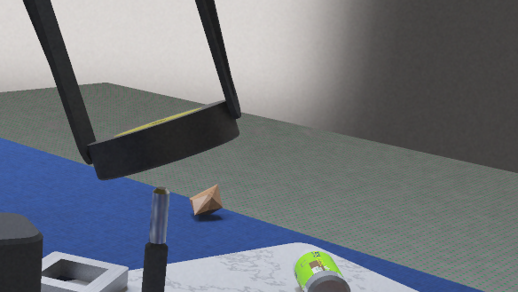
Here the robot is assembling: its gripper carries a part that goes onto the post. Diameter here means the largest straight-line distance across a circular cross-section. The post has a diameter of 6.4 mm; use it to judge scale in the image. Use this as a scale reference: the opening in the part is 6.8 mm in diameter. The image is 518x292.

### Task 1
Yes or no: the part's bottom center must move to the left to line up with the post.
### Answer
Yes

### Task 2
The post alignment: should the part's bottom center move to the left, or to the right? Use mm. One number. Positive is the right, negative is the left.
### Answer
-1.7

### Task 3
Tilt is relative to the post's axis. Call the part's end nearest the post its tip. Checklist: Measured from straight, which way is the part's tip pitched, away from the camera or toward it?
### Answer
The tip is pitched 9° toward the camera.

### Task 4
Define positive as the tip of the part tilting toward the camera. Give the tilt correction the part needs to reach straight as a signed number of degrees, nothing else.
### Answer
-9

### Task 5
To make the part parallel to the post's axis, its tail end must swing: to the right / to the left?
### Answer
Right

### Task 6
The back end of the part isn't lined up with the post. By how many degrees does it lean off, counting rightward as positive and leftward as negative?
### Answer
-22°
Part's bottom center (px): (168, 157)
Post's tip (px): (161, 188)
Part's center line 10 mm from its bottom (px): (160, 131)
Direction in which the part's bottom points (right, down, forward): [0.31, 0.94, 0.11]
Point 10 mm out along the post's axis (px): (163, 161)
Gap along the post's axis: 10.8 mm
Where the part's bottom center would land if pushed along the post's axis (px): (166, 185)
